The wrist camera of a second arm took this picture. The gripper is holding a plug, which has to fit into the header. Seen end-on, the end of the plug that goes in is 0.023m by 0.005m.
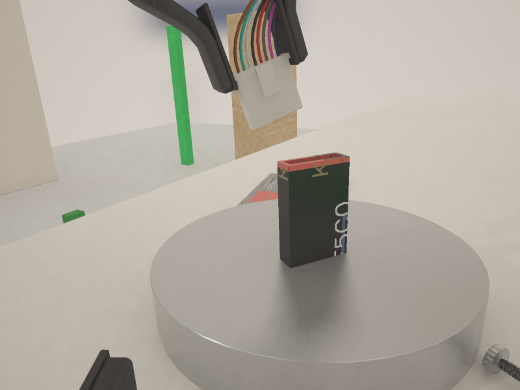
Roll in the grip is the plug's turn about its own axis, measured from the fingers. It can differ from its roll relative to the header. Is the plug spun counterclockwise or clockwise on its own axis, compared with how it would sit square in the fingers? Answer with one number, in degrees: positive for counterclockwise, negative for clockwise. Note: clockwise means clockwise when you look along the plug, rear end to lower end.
4

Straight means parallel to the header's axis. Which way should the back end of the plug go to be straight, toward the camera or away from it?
Away from the camera, by 8°.

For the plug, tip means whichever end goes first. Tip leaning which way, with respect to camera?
Away from the camera.

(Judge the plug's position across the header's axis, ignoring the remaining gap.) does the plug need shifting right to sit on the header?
yes

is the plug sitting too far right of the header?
no

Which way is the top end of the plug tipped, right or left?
It's tipped left.

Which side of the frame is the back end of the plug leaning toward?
Left

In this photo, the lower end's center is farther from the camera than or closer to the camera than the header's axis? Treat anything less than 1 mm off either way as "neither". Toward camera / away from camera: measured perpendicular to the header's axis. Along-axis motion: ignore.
farther

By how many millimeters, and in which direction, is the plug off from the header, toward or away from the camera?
11.4 mm away from the camera

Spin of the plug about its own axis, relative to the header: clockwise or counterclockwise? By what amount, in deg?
1° clockwise

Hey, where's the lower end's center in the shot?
(276, 118)

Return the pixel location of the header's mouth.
(313, 158)

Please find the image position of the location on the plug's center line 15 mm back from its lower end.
(264, 81)

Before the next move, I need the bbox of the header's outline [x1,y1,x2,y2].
[283, 153, 343, 164]

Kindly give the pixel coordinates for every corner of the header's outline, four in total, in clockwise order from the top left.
(283, 161), (335, 153), (343, 156), (290, 164)

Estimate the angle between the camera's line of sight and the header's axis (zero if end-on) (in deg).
77

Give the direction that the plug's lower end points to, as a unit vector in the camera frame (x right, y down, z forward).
[0.33, 0.86, 0.40]

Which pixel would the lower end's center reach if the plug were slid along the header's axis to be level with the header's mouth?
(277, 153)
